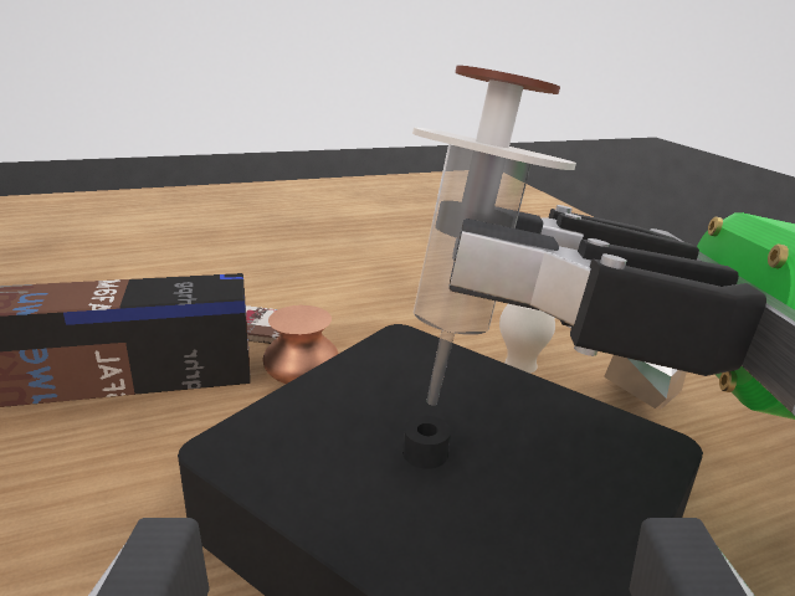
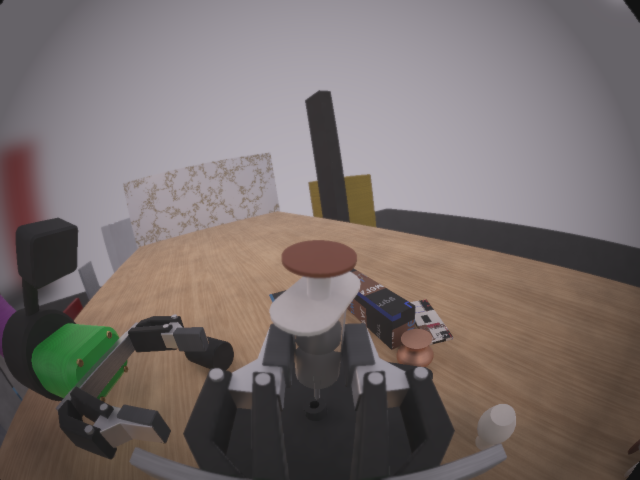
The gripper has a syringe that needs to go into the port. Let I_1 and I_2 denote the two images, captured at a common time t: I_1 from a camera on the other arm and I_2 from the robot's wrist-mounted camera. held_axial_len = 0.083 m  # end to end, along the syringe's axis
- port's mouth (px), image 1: (427,429)
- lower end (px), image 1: (431,402)
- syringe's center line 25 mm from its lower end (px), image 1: (452,315)
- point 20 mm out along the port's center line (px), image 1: (432,365)
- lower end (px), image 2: (317,397)
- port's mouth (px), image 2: (314,404)
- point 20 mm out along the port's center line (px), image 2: (308,381)
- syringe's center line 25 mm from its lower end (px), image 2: (317,370)
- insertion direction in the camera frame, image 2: [0.15, 0.95, 0.26]
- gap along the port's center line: 7 mm
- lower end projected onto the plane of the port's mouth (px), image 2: (318,404)
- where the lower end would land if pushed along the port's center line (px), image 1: (429,424)
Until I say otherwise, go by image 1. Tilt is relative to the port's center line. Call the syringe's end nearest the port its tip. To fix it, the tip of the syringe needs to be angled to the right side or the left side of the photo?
It needs to be angled to the right side.
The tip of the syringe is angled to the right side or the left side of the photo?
It is angled to the left side.
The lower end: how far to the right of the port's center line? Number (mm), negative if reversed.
1
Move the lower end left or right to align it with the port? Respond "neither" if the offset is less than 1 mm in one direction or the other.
neither
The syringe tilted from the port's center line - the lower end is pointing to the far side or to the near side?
near side
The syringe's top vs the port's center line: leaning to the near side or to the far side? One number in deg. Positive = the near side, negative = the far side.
-8.3
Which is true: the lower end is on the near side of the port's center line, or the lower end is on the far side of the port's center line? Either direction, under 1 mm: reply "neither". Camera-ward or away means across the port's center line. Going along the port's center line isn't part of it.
far side
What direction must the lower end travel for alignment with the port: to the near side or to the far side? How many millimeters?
2 mm to the near side
